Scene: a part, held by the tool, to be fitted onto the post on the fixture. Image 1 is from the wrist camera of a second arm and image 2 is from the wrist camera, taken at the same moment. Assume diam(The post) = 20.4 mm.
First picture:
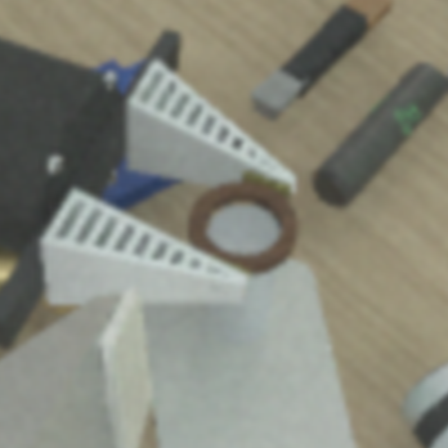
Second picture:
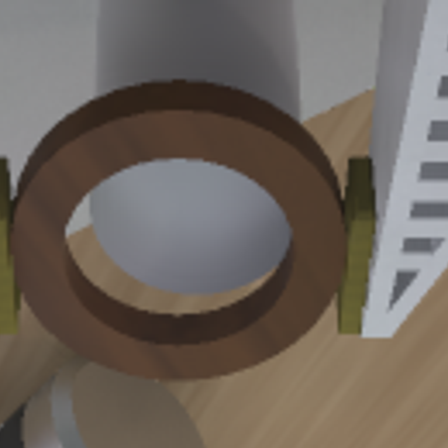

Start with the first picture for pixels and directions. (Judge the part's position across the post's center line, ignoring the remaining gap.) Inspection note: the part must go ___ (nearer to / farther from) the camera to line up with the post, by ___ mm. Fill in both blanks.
Farther from, 2 mm
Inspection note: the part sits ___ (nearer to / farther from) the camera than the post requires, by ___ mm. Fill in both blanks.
Nearer to, 2 mm
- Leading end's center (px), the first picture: (242, 232)
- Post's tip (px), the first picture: (244, 232)
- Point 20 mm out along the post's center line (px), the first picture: (248, 187)
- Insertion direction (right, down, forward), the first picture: [-0.03, 0.58, 0.81]
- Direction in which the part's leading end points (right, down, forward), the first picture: [-0.03, 0.58, 0.81]
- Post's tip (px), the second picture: (198, 210)
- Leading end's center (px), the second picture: (178, 226)
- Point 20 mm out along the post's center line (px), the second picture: (199, 366)
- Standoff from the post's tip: 2 mm
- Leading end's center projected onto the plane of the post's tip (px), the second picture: (178, 210)
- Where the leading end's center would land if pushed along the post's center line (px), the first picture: (242, 237)
